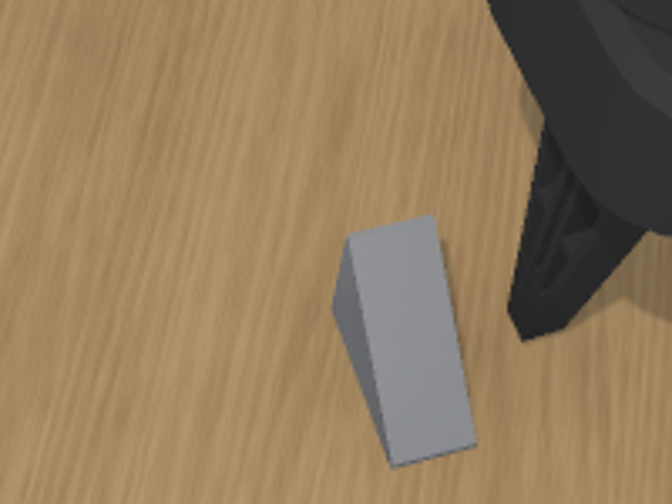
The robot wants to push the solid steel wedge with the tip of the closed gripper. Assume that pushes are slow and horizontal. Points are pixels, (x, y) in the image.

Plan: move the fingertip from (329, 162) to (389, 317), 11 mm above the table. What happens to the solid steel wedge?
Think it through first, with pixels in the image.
In the image, it goes mostly down.
The center of mass is at (398, 329). Projected to the push's height, it's at (396, 336).
The push's line passes through the center of mass.
Pushing down, through the center of mass, slides it with almost no turn.
Answer: It slides along with almost no turn.
